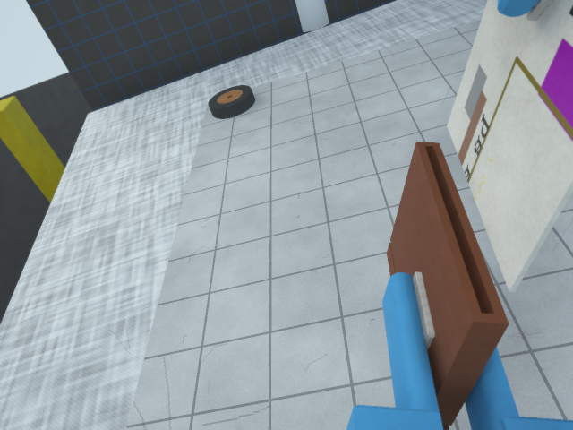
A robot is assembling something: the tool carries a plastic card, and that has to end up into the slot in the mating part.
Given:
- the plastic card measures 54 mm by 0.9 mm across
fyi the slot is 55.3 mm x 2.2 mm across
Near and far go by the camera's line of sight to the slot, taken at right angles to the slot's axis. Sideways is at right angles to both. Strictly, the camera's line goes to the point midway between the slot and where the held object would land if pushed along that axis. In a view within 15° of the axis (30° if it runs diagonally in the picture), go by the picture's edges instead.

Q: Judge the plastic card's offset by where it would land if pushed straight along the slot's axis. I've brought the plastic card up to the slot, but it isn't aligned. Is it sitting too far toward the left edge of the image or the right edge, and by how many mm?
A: The right edge, 2.6 mm
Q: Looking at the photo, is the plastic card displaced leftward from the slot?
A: No
